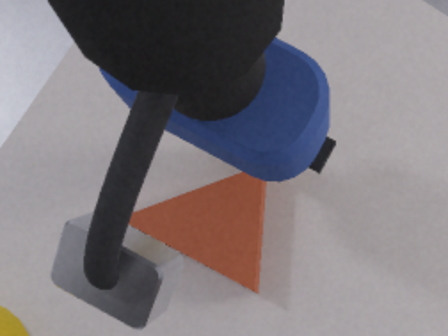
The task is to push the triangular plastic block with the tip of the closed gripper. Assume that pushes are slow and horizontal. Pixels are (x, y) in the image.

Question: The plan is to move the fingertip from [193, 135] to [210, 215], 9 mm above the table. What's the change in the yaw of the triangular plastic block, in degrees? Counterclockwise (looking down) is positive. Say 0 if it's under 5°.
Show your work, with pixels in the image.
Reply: In the image, it goes mostly down.
The center of mass is at [215, 227].
The push's line passes through the center of mass.
Pushing down, through the center of mass, slides it with almost no turn.
Answer: 0
